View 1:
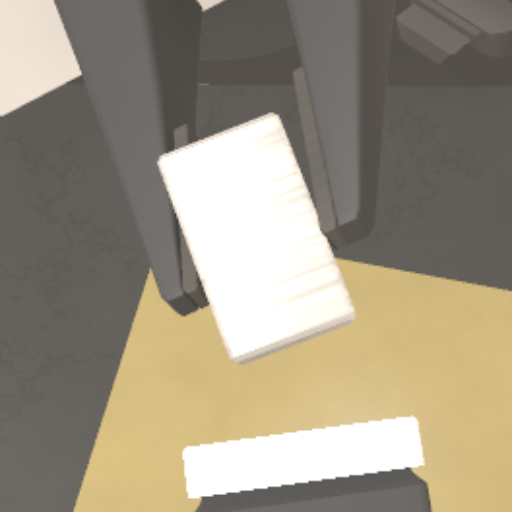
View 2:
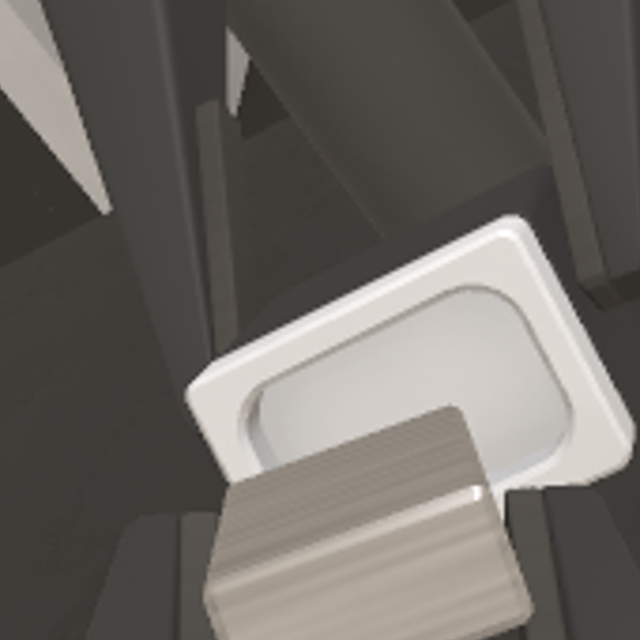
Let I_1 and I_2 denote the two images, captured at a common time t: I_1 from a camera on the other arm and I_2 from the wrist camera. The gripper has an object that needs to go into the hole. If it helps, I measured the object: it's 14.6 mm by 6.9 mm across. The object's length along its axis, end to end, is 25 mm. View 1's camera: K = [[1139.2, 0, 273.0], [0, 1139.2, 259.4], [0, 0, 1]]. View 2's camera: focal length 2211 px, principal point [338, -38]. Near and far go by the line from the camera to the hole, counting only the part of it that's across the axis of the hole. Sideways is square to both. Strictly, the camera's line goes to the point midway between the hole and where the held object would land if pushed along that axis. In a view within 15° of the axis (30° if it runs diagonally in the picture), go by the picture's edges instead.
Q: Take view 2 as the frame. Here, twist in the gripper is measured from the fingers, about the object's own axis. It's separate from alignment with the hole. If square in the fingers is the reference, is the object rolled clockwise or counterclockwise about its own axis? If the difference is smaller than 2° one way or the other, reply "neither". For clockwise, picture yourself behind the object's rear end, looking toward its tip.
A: Counterclockwise
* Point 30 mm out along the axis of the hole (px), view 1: [258, 169]
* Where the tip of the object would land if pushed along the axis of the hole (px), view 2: [389, 449]
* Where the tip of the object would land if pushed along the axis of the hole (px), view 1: [309, 433]
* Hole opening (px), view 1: [295, 435]

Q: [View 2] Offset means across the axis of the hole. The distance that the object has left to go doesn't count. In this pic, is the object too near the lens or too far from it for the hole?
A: Too far

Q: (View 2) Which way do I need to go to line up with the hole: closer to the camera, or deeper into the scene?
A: Closer to the camera.
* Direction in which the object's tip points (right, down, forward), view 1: [0.35, 0.92, -0.16]
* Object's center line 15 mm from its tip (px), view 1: [248, 218]
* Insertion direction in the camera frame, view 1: [0.14, 0.97, -0.19]
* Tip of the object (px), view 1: [296, 342]
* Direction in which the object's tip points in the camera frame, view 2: [0.00, 0.04, 1.00]
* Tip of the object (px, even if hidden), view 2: [360, 498]

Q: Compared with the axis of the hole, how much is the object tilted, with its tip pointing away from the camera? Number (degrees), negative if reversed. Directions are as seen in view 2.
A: 11

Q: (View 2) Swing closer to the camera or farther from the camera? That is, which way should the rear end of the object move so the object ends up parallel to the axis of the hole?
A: Farther
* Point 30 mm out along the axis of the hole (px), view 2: [306, 592]
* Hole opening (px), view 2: [403, 425]
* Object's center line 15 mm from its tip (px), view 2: [364, 558]

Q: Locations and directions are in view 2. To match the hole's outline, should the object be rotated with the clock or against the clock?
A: against

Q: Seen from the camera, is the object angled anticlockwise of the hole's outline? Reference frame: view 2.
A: No
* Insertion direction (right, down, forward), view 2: [0.19, -0.07, 0.98]

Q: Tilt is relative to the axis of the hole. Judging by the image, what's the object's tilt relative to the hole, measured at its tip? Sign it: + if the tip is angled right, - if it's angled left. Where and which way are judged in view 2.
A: -7°

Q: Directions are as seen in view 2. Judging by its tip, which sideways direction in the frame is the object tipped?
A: Left

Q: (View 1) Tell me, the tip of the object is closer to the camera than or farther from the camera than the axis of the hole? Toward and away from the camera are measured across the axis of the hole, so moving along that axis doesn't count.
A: Farther
